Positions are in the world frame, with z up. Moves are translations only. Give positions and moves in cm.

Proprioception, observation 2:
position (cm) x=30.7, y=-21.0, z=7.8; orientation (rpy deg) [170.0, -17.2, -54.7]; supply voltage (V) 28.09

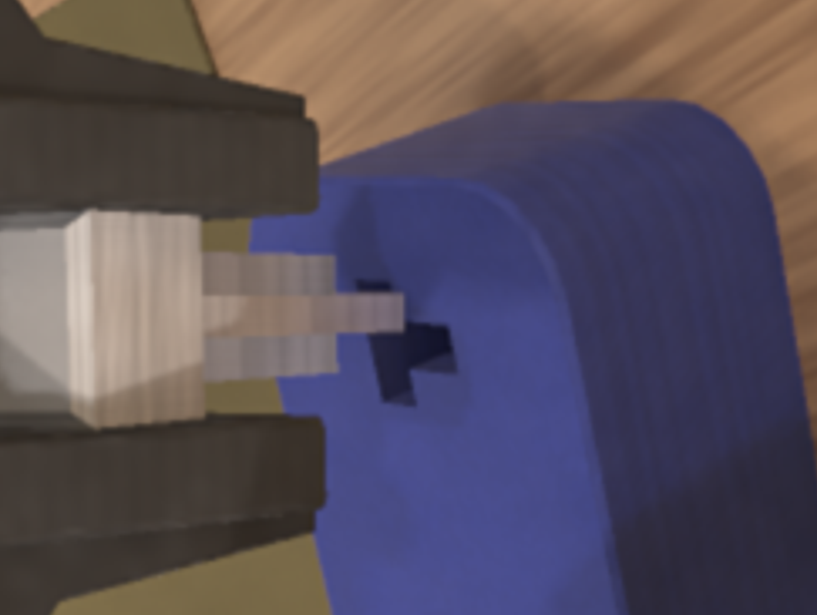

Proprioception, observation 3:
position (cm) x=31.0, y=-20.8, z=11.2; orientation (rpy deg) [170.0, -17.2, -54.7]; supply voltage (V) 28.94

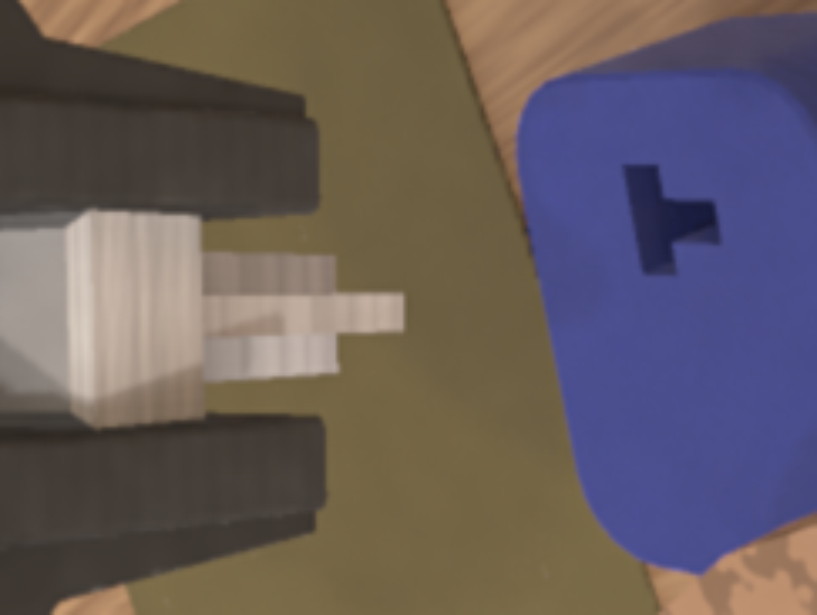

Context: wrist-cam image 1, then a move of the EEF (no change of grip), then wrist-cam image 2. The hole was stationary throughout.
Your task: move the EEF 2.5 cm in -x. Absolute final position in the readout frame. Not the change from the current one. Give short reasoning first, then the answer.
Now at x=31.0, y=-20.8, z=11.2
Move by x=-2.5, y=0.0, z=0.0
x: 31.0 - 2.5 = 28.5
y: -20.8 + 0.0 = -20.8
z: 11.2 + 0.0 = 11.2
Answer: x=28.5, y=-20.8, z=11.2
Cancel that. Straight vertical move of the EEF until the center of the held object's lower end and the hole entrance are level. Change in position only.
x=0.0, y=0.0, z=-3.6
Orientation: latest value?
[170.0, -17.2, -54.7]
